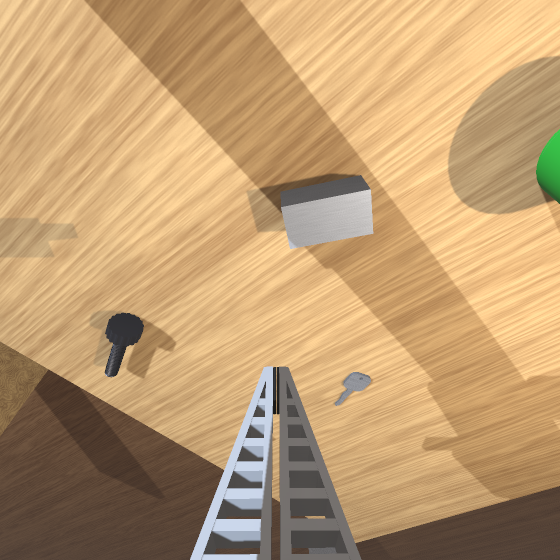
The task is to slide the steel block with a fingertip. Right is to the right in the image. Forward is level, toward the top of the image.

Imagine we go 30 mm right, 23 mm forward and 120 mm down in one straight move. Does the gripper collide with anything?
Yes
